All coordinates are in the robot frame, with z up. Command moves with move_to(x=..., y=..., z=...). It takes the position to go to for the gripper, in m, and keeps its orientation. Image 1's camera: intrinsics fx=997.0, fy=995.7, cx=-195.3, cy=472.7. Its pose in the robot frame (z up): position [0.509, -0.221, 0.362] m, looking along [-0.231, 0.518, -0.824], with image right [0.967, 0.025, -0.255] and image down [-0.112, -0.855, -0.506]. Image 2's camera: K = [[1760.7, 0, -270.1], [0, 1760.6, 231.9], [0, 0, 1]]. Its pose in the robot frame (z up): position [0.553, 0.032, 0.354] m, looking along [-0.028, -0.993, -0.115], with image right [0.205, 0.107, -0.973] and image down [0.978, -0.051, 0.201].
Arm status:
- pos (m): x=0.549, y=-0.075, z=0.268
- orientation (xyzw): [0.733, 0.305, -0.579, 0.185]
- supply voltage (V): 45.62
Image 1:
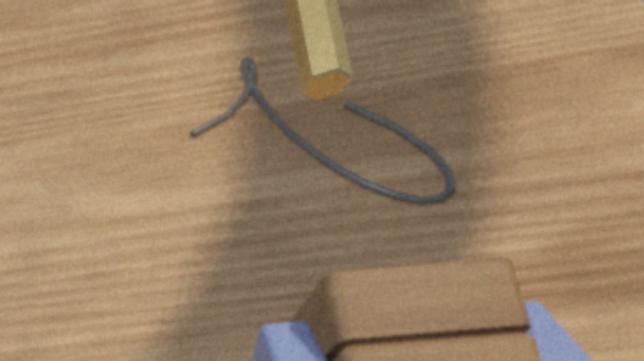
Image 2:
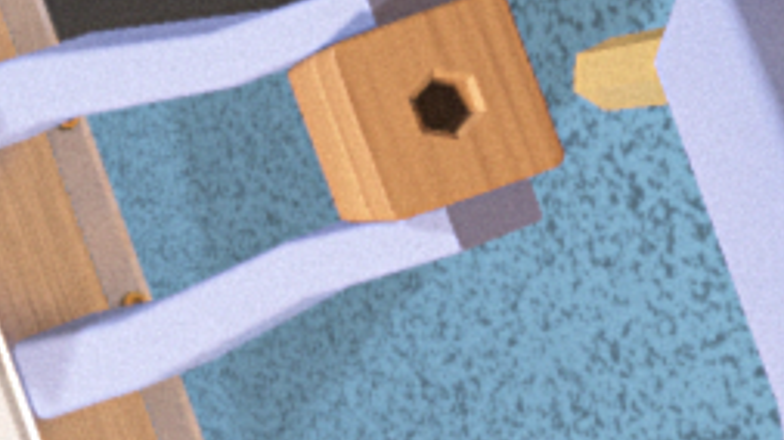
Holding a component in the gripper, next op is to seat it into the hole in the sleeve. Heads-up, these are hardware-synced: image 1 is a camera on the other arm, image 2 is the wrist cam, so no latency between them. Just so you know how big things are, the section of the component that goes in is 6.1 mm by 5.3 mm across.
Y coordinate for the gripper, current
-0.075 m

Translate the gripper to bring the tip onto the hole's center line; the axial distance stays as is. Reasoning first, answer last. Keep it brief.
Now at x=0.549, y=-0.075, z=0.268
Move by x=-0.001, y=-0.001, z=0.004
x: 0.549 - 0.001 = 0.548
y: -0.075 - 0.001 = -0.076
z: 0.268 + 0.004 = 0.272
So: move_to(x=0.548, y=-0.076, z=0.272)
